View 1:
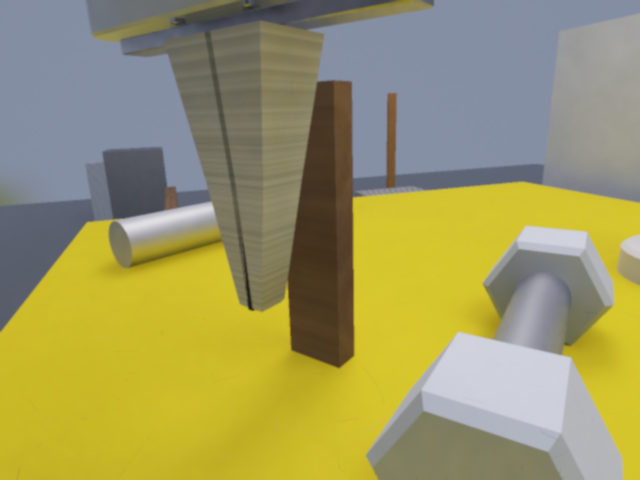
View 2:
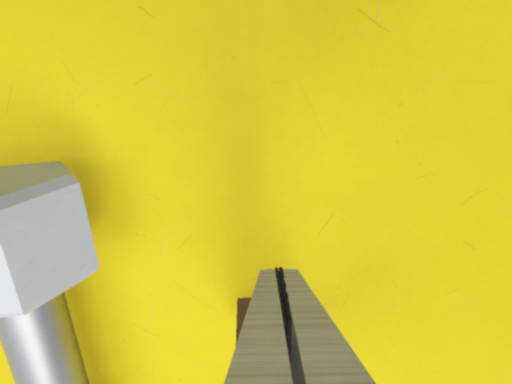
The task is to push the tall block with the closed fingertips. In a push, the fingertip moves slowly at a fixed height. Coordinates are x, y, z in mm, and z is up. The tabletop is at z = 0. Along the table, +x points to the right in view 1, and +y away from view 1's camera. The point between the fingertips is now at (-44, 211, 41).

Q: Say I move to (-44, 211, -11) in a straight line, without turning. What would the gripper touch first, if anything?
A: The table
